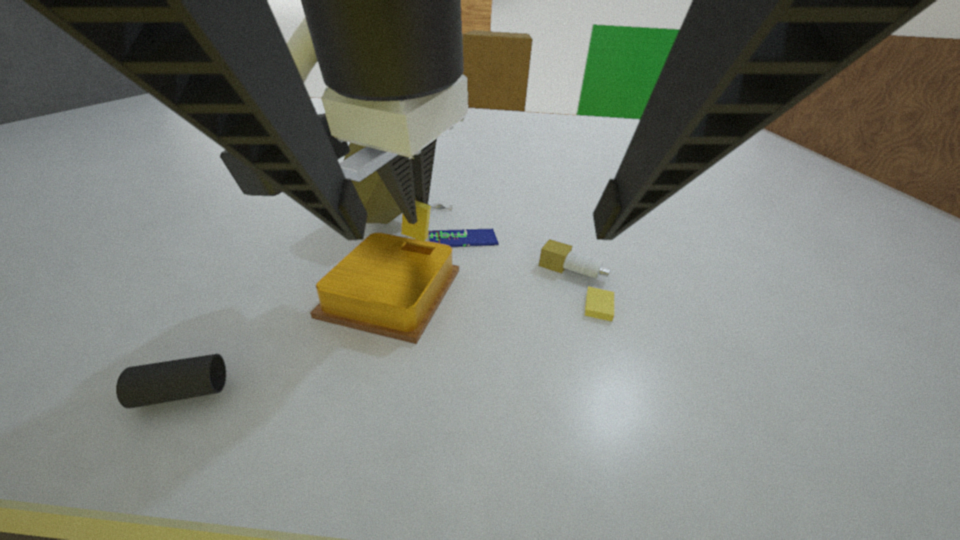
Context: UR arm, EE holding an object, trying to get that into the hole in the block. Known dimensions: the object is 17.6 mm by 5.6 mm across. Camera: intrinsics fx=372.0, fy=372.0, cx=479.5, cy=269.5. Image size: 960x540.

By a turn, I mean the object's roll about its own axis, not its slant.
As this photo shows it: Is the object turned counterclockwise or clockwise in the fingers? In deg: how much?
counterclockwise, 8.9°

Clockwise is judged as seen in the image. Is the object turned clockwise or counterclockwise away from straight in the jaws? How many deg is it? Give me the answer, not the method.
counterclockwise, 8.9°
